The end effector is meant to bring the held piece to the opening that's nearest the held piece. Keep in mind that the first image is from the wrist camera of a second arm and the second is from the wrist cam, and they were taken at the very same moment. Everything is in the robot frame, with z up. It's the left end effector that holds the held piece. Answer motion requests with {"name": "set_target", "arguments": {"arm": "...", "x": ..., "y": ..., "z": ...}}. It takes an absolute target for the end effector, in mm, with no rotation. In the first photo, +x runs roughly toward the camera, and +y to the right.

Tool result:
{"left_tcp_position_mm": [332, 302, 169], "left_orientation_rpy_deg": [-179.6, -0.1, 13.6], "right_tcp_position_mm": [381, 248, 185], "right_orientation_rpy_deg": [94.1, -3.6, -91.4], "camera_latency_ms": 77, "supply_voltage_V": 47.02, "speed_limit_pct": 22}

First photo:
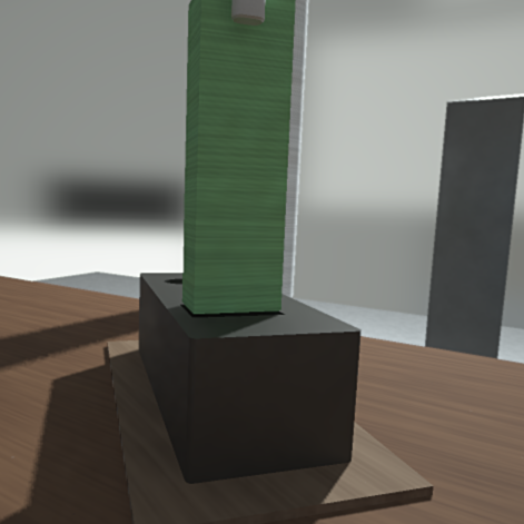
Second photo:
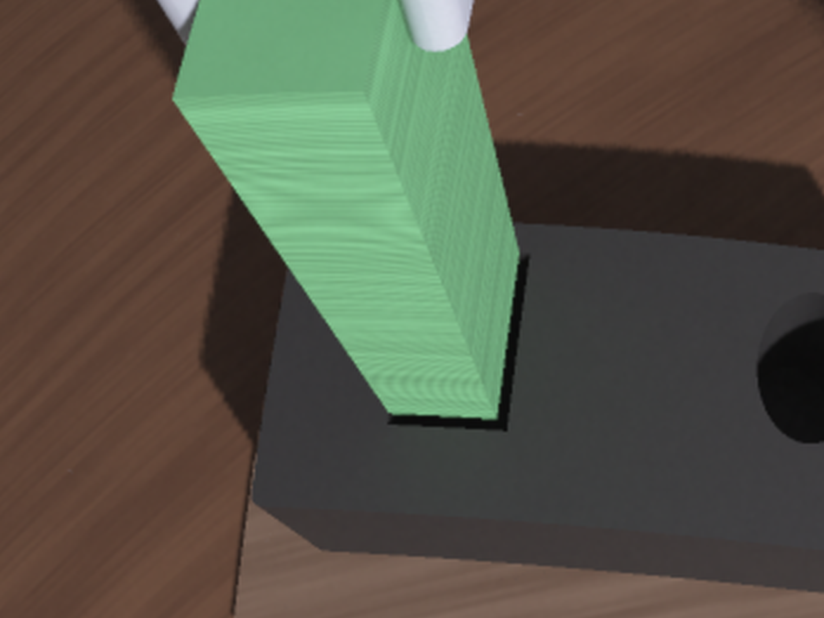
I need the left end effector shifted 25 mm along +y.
{"name": "set_target", "arguments": {"arm": "left", "x": 332, "y": 327, "z": 169}}
